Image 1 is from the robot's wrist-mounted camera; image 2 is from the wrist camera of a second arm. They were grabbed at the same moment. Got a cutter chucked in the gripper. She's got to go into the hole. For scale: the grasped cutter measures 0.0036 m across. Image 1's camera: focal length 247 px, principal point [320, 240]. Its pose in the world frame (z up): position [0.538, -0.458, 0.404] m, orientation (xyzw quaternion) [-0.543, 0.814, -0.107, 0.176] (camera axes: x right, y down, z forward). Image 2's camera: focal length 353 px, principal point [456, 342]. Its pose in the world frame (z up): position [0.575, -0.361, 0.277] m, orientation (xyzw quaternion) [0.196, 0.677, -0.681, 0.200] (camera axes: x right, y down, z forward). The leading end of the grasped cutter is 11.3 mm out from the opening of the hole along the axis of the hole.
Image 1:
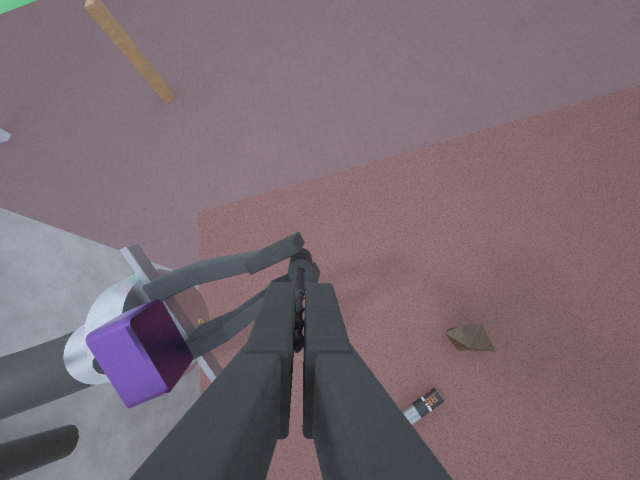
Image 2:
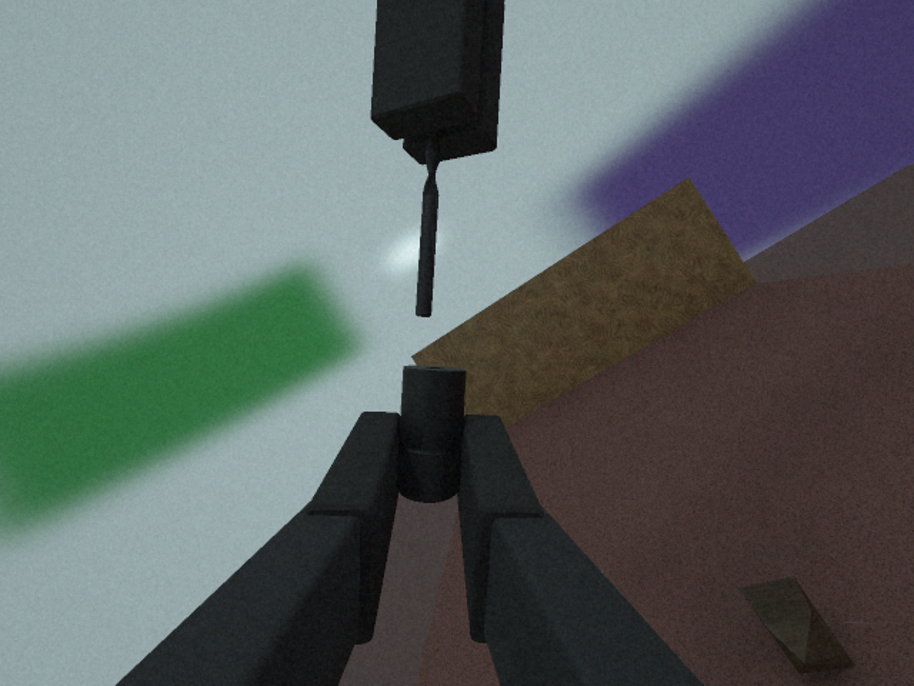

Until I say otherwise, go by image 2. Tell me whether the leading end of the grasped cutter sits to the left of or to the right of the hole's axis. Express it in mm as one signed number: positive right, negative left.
-3.3
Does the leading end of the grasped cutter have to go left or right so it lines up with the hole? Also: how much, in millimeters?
right, 3.3 mm
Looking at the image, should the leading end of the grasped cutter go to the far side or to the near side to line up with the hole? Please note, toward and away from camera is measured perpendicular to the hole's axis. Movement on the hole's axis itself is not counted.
near side
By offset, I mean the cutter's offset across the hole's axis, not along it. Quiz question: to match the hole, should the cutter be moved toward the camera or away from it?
Toward it
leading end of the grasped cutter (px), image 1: [300, 271]
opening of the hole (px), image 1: [300, 271]
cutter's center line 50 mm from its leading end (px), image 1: [299, 325]
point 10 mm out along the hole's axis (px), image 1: [300, 277]
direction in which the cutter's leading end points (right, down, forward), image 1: [-0.07, -0.20, 0.98]
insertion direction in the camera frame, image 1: [-0.07, -0.20, 0.98]
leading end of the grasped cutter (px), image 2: [423, 316]
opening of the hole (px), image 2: [435, 367]
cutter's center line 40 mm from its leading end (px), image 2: [434, 141]
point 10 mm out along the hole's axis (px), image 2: [437, 323]
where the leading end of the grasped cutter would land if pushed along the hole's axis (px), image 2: [420, 366]
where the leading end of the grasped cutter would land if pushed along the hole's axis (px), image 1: [300, 264]
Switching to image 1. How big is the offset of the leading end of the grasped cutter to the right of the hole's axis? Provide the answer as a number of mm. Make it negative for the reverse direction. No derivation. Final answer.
-0.1
